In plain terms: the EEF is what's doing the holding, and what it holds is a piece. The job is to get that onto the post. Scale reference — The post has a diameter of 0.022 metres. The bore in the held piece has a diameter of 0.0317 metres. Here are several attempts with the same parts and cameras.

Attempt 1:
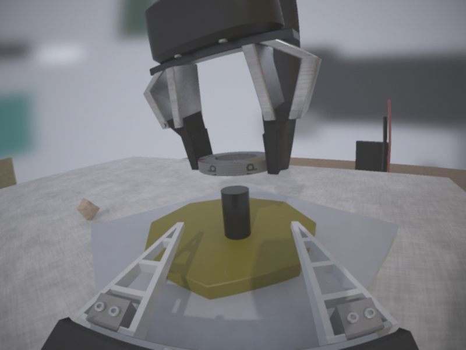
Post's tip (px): (234, 189)

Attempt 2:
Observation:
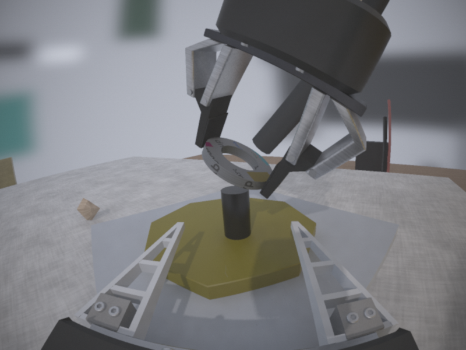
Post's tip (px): (234, 189)

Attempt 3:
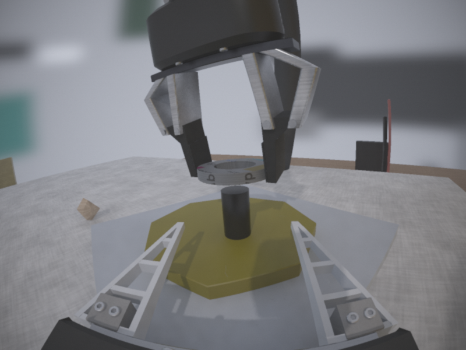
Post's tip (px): (234, 189)
